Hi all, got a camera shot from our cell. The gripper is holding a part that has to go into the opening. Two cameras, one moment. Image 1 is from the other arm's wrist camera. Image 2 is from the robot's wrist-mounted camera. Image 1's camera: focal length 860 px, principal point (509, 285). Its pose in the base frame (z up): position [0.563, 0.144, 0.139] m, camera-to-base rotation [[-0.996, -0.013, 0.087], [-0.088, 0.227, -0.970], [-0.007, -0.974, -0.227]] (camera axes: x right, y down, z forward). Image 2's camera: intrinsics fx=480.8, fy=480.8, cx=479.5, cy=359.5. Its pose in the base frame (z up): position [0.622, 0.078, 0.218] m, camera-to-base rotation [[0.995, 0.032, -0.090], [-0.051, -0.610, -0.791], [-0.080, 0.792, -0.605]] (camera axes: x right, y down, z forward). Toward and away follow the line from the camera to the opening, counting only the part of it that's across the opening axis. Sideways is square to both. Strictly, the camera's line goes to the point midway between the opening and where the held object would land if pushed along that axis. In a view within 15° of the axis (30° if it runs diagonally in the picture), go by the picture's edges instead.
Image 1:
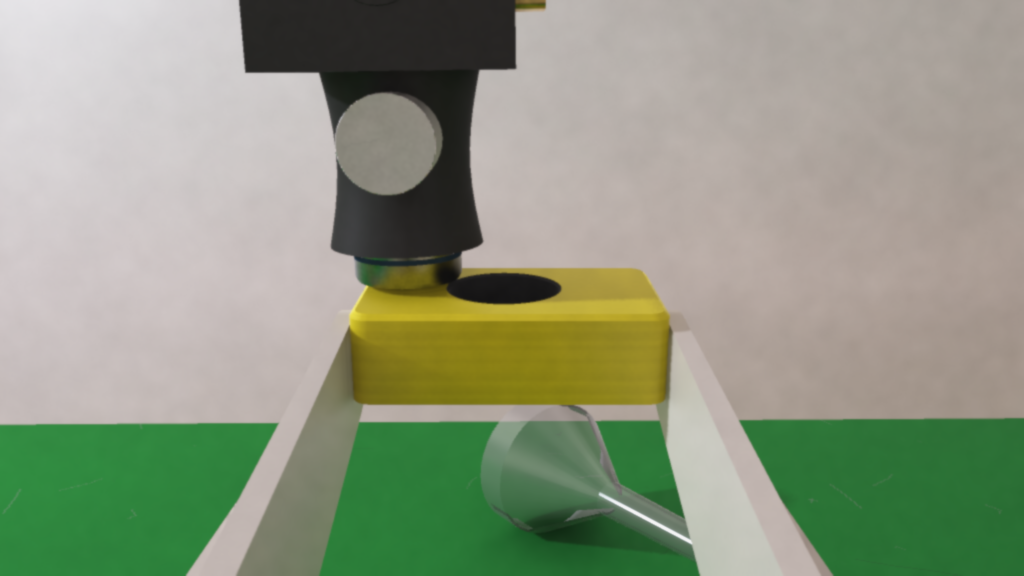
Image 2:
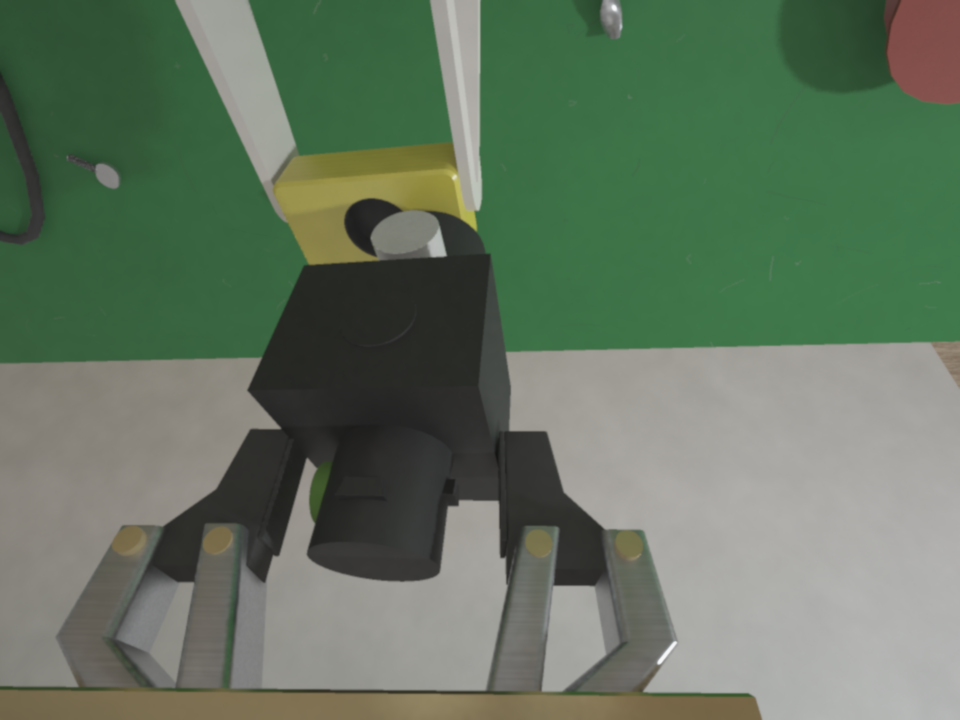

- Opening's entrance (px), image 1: (504, 287)
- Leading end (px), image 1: (409, 276)
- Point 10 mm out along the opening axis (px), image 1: (504, 234)
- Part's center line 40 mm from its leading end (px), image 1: (399, 56)
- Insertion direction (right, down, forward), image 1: [0.00, 0.96, 0.27]
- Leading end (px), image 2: (439, 238)
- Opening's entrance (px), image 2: (379, 230)
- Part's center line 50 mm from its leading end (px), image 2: (412, 373)
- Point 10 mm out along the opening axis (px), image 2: (371, 250)
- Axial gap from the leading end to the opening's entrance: 1.1 mm
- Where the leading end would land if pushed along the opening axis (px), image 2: (440, 236)
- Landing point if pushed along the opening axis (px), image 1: (409, 282)
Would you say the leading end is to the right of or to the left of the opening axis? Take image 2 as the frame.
Right
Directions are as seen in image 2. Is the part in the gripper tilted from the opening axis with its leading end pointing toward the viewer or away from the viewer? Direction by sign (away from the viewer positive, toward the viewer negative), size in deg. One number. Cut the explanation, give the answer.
-1.3
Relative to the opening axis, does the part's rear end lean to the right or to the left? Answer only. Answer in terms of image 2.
Right
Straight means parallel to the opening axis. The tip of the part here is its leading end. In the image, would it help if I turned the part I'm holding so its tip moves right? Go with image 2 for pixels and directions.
Yes
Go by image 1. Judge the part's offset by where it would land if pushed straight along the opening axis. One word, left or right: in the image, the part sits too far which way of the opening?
left
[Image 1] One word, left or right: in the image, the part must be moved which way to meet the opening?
right
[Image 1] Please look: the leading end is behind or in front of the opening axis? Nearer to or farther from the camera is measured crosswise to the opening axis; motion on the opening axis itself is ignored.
Behind
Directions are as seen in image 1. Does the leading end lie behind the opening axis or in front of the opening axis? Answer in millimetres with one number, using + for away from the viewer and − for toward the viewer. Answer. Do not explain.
4.7
